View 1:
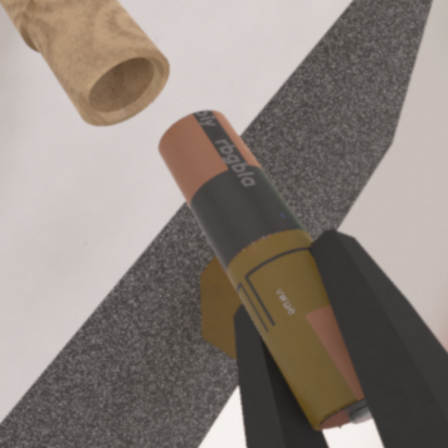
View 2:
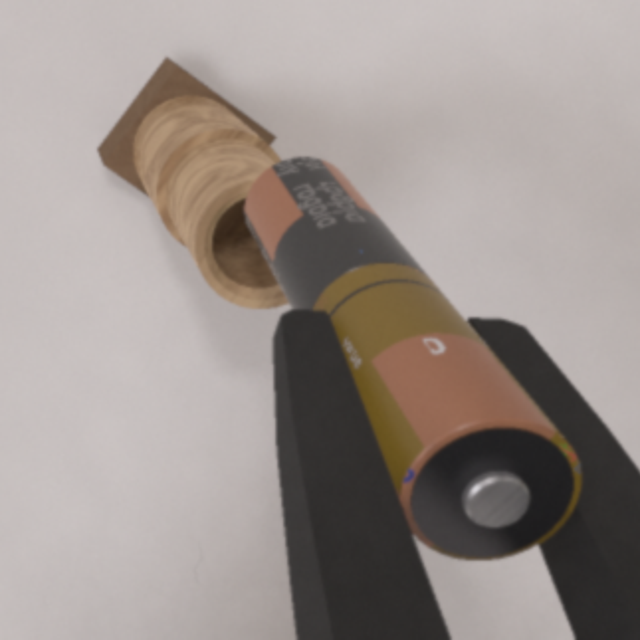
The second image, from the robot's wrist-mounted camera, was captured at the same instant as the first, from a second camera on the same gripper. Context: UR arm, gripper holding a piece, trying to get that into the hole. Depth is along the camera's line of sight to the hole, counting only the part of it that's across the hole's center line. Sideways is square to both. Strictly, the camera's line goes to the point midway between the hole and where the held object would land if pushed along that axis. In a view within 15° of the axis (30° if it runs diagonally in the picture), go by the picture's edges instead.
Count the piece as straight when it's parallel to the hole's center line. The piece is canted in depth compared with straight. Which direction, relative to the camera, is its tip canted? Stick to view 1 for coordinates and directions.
Away from the camera
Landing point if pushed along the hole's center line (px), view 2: (272, 179)
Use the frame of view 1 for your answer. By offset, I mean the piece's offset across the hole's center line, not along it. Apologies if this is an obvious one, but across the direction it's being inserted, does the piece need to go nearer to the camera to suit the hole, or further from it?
nearer
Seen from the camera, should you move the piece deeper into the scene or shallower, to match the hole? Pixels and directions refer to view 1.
Shallower
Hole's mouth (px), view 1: (125, 90)
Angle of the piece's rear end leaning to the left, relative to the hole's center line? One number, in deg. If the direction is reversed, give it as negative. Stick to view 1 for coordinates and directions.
5
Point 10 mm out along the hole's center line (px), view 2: (279, 265)
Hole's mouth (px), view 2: (263, 245)
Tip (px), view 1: (192, 135)
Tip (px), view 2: (298, 205)
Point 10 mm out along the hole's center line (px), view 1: (145, 118)
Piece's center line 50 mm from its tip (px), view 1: (312, 326)
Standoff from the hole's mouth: 15.1 mm
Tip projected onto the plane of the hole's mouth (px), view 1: (159, 94)
